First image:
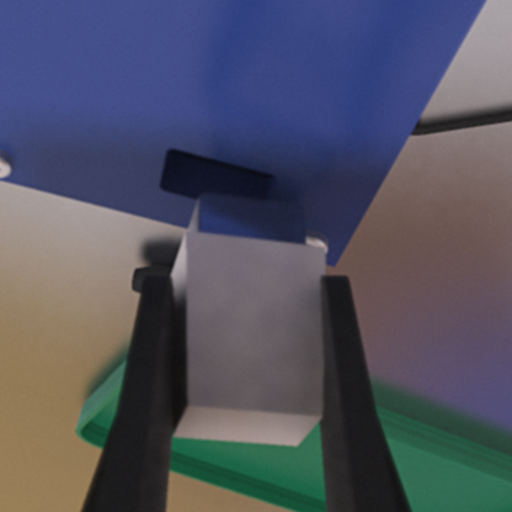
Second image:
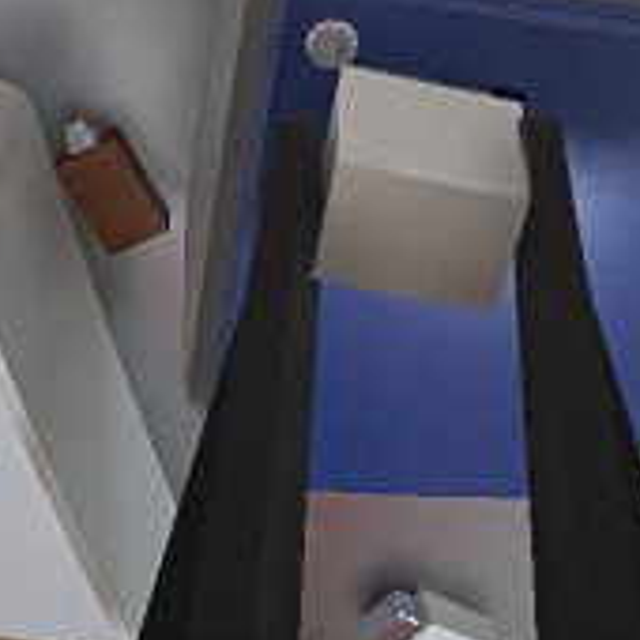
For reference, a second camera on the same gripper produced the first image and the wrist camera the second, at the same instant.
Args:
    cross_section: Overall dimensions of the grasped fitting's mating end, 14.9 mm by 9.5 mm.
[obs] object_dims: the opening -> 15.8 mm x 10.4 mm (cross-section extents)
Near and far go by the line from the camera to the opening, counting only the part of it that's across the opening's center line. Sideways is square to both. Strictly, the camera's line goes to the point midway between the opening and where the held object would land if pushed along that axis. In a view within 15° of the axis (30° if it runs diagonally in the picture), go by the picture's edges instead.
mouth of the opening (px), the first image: (217, 183)
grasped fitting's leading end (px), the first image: (245, 215)
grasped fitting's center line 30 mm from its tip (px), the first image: (245, 420)
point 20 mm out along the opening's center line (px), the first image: (188, 306)
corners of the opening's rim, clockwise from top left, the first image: (167, 146), (280, 176), (264, 217), (158, 189)
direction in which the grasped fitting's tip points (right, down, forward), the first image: [0.00, -0.86, 0.51]
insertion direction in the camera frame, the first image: [0.17, -0.83, 0.54]
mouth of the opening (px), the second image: (453, 125)
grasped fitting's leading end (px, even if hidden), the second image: (418, 116)
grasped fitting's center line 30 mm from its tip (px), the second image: (418, 236)
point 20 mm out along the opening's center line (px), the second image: (494, 204)
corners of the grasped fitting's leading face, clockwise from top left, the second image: (364, 64), (491, 91), (471, 166), (346, 139)
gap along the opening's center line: 3 mm
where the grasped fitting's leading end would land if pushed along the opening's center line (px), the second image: (414, 106)
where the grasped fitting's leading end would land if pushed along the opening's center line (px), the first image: (249, 198)
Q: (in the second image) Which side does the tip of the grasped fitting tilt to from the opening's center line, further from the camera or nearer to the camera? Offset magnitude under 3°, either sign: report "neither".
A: further
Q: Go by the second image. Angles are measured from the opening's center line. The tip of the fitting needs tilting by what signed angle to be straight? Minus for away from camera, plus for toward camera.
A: +6°
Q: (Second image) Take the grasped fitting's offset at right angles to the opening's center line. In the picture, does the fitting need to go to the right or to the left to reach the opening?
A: It needs to go to the right.
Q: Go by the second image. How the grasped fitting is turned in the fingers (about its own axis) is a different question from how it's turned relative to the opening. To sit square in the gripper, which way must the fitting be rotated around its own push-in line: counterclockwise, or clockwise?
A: It must be rotated counterclockwise, by 13 degrees.
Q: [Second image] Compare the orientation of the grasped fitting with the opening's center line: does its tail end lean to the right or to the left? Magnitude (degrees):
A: left, 8°
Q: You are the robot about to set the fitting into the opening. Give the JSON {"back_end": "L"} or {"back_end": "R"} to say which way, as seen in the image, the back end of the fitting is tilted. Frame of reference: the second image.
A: {"back_end": "L"}
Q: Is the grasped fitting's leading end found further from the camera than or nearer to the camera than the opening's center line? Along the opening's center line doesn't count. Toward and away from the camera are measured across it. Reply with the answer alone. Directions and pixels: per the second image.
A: nearer
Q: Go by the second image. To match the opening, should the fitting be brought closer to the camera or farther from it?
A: Farther
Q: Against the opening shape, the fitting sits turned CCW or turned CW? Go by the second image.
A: CW
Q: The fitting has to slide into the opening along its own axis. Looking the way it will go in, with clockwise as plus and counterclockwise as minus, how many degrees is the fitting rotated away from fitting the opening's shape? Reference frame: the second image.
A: +2°
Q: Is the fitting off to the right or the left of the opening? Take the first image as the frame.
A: It's off to the right.
